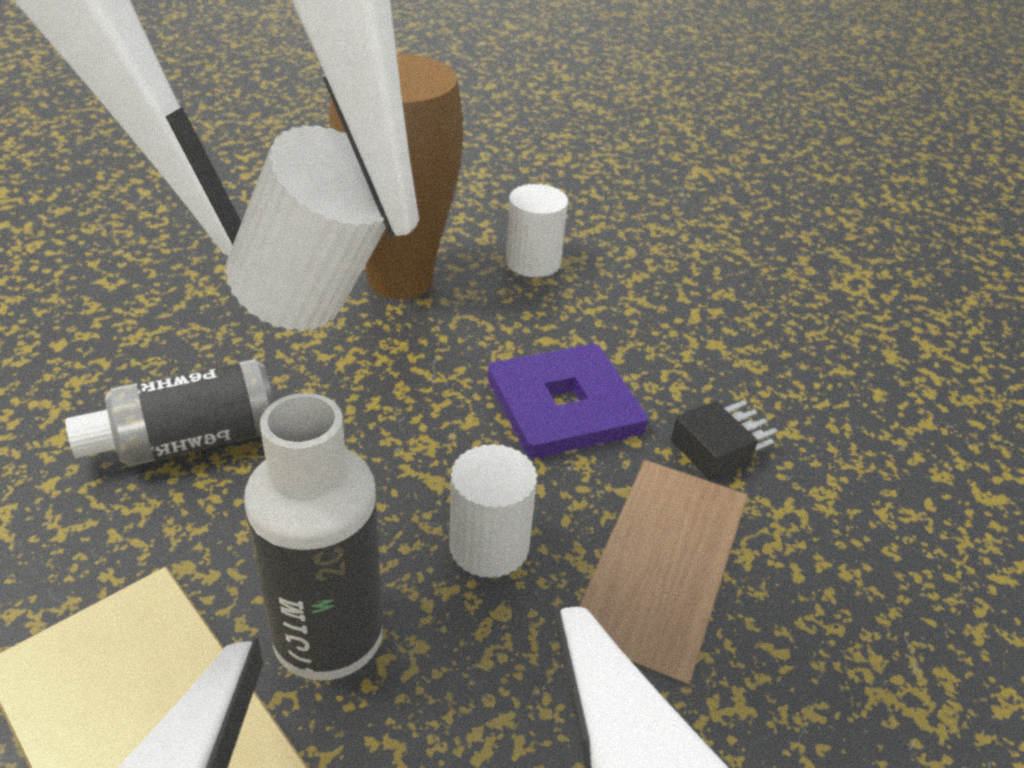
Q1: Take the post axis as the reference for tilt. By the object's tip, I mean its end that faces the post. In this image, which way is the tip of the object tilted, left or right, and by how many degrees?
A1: Left, 21 degrees
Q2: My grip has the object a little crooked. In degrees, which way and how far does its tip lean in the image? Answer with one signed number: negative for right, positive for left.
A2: 21°
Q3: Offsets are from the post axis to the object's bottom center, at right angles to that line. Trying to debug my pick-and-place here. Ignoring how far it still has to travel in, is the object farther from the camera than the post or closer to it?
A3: Farther
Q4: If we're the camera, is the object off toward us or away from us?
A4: away from us
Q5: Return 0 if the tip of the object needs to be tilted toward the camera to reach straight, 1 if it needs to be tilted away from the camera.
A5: 0
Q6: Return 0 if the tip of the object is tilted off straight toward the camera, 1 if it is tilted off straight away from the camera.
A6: 1
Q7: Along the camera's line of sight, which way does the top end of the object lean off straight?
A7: Toward the camera
